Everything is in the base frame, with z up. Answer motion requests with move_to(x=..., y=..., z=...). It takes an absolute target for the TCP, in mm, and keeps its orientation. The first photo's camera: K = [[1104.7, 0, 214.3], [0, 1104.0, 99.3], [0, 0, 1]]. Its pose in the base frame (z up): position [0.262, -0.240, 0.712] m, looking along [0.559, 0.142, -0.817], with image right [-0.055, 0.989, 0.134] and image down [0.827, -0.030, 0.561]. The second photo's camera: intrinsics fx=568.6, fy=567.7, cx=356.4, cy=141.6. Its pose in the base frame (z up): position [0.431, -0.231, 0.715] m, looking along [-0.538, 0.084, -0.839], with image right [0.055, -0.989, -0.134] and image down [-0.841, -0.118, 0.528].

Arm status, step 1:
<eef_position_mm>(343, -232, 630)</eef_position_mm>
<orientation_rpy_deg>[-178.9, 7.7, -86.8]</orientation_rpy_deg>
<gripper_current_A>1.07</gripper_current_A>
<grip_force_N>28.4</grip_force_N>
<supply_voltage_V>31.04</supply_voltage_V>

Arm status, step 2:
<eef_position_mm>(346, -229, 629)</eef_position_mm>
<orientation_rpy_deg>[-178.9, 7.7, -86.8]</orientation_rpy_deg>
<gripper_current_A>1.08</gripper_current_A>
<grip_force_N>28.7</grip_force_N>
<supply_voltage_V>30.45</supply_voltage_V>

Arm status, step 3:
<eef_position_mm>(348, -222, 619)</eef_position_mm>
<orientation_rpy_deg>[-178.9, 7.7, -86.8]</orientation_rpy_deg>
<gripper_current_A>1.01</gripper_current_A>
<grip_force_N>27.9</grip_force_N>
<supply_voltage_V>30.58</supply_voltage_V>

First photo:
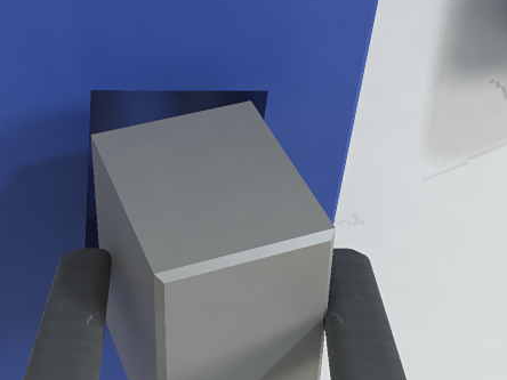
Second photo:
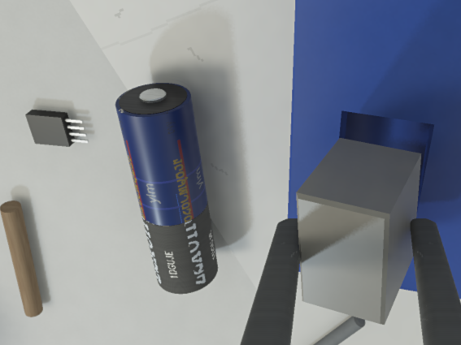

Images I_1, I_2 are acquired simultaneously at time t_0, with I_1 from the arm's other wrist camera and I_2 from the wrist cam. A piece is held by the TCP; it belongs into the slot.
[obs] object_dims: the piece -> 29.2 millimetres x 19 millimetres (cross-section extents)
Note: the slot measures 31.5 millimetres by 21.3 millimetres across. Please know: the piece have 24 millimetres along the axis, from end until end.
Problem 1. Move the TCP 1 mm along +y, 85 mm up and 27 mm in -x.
move_to(x=321, y=-221, z=704)

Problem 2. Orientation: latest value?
[-178.9, 7.7, -86.8]
